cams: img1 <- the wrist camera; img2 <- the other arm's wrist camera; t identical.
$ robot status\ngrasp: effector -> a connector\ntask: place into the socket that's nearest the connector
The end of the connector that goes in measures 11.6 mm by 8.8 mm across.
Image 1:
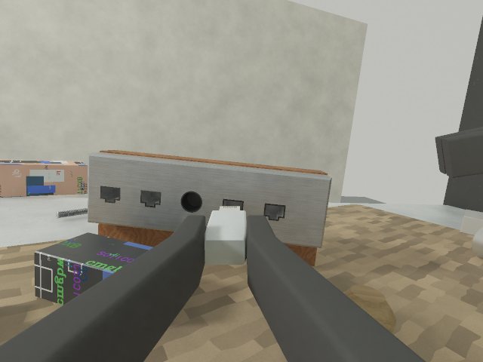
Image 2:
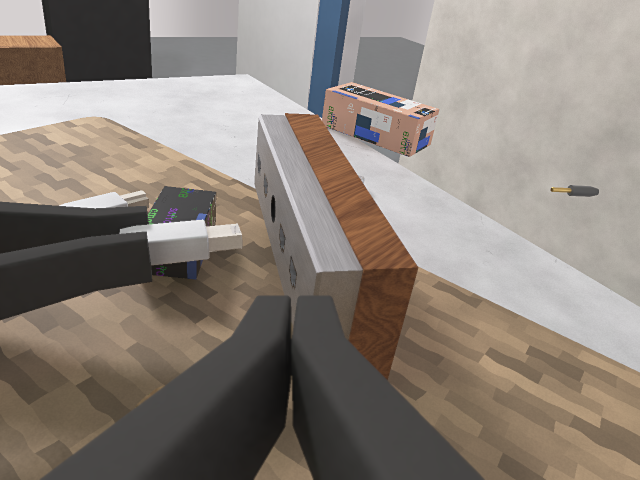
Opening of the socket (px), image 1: [232, 206]
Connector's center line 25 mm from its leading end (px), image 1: [228, 227]
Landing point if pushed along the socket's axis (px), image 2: [282, 234]
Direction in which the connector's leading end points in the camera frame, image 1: [0.00, -0.21, 0.98]

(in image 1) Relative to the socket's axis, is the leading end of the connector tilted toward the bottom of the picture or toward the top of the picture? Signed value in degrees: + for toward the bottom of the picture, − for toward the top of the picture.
-4

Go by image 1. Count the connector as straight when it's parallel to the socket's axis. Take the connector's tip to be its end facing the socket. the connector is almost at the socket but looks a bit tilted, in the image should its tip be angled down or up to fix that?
its tip should be angled down.
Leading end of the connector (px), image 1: [230, 211]
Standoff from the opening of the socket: 0.0196 m

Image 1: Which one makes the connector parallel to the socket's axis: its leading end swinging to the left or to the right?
Right

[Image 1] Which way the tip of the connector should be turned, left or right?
It should be turned to the right.
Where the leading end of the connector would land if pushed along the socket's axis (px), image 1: [232, 204]
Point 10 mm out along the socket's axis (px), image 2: [260, 237]
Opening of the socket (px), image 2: [282, 237]
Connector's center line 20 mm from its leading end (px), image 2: [195, 240]

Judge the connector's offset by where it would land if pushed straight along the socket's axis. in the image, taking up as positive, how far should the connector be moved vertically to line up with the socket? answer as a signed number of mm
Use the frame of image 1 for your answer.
-1.6 mm

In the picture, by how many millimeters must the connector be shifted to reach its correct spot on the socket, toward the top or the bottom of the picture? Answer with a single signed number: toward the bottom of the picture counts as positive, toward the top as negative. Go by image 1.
+1.6 mm
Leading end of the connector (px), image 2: [240, 235]
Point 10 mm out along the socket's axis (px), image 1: [231, 210]
